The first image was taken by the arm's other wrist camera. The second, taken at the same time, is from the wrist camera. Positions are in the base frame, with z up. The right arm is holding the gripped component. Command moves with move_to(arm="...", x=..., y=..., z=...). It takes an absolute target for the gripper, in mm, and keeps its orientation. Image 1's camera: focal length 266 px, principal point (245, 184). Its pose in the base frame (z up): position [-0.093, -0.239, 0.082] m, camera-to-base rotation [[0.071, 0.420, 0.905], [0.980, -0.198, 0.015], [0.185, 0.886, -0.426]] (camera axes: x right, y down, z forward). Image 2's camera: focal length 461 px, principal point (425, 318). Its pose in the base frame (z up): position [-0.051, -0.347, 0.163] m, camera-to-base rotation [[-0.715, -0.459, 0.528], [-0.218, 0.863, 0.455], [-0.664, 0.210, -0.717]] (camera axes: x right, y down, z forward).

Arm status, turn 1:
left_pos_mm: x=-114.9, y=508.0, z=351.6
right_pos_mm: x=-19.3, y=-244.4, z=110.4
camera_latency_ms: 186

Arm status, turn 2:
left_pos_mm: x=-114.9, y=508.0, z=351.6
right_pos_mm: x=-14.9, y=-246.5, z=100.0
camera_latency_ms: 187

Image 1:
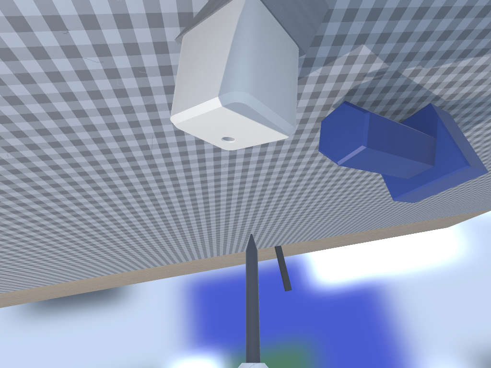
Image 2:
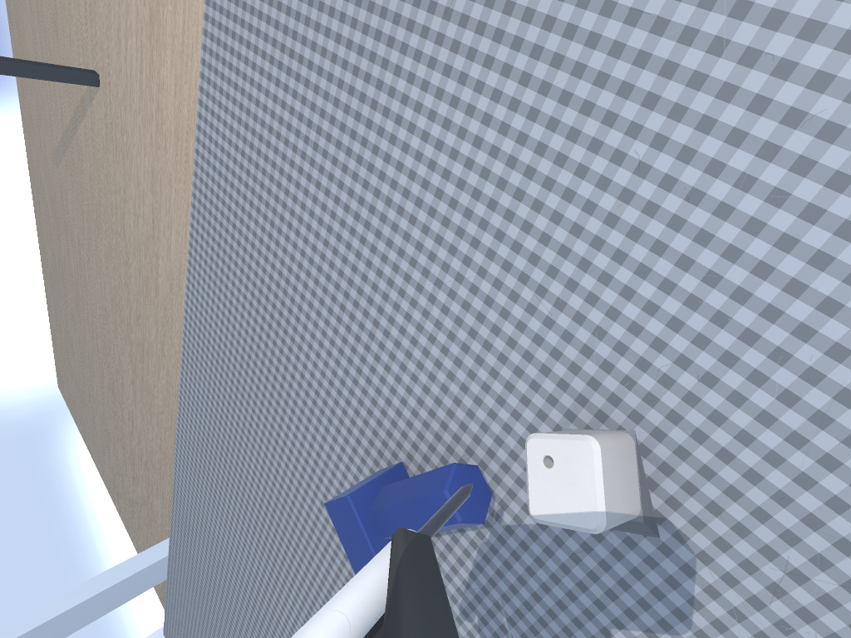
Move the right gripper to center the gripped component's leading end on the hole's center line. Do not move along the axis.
move_to(arm="right", x=-19.8, y=-255.8, z=98.3)

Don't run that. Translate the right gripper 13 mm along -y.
move_to(arm="right", x=-14.9, y=-259.5, z=100.0)

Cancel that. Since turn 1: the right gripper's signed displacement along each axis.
x=4.4, y=-2.1, z=-10.4
